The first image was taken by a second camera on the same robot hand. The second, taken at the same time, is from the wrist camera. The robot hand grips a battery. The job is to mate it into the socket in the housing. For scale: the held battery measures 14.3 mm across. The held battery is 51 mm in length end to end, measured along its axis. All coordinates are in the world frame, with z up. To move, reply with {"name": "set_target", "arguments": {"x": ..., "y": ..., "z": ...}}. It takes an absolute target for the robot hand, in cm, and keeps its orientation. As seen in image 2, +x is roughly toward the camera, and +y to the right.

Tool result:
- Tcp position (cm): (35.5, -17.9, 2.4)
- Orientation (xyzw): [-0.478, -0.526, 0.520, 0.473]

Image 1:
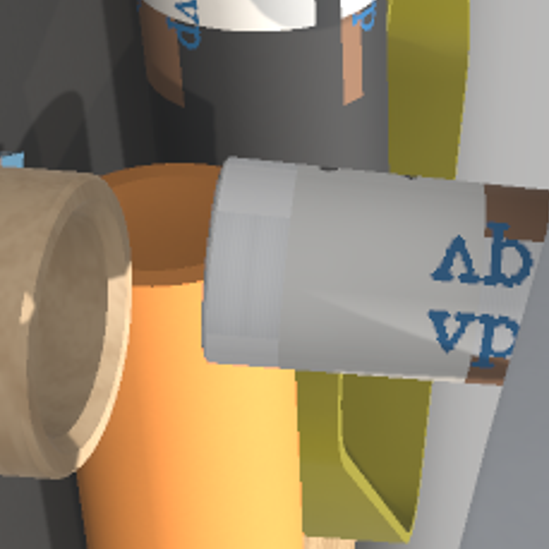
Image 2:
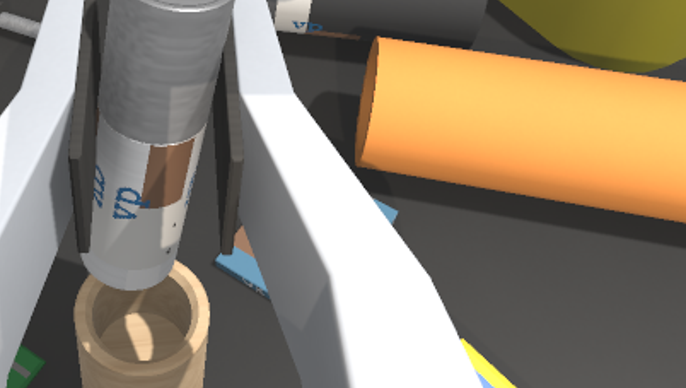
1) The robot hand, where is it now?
(35.5, -17.9, 2.4)

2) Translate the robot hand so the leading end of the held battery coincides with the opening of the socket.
{"name": "set_target", "arguments": {"x": 36.0, "y": -17.6, "z": 1.6}}

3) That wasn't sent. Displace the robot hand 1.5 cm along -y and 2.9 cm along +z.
{"name": "set_target", "arguments": {"x": 35.5, "y": -19.4, "z": 5.3}}
